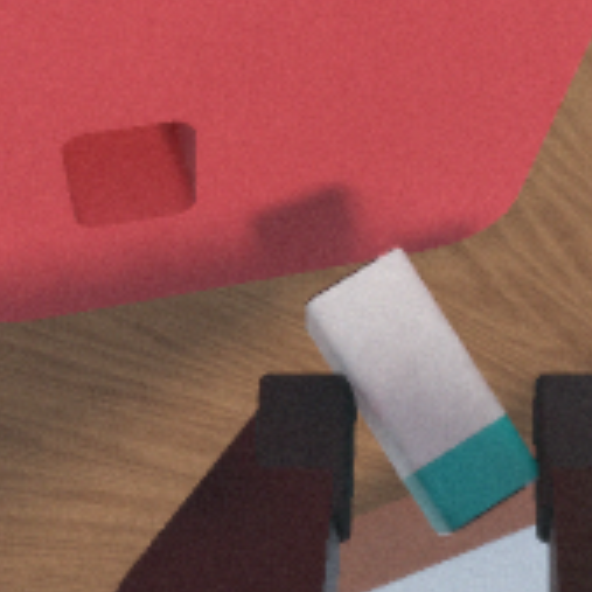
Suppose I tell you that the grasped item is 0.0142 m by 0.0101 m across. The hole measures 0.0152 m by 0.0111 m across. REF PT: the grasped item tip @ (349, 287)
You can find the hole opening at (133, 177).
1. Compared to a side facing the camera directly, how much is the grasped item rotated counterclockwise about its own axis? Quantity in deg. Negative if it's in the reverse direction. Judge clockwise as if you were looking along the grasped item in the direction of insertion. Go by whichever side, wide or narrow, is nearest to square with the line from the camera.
-8
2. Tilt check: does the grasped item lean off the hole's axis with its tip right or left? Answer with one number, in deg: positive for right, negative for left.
-17
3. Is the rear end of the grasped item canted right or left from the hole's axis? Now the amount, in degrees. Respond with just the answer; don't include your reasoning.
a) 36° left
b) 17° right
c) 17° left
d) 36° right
b
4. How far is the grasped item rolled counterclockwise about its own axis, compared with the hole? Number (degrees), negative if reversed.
10
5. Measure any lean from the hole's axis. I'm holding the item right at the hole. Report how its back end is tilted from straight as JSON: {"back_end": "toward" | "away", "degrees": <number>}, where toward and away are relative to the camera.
{"back_end": "away", "degrees": 14}
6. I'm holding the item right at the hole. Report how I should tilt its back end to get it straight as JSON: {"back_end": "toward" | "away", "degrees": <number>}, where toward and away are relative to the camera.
{"back_end": "toward", "degrees": 14}
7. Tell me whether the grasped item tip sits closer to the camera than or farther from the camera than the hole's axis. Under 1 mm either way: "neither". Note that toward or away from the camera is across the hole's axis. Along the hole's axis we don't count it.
Farther
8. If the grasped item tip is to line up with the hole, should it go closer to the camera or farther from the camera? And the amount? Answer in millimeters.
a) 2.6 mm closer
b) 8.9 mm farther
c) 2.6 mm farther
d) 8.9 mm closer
d
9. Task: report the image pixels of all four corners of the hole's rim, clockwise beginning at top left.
(58, 137), (196, 118), (196, 211), (76, 230)
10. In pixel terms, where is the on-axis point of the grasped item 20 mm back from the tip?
(463, 466)
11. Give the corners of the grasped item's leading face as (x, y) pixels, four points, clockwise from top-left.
(304, 300), (401, 241), (389, 275), (303, 328)
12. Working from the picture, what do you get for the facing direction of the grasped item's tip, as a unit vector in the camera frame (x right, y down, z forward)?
[-0.54, -0.84, -0.03]
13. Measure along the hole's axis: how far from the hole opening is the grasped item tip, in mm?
11.1 mm
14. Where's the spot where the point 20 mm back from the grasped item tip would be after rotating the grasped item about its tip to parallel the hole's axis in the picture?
(408, 485)
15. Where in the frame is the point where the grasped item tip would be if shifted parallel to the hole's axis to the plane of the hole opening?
(319, 184)
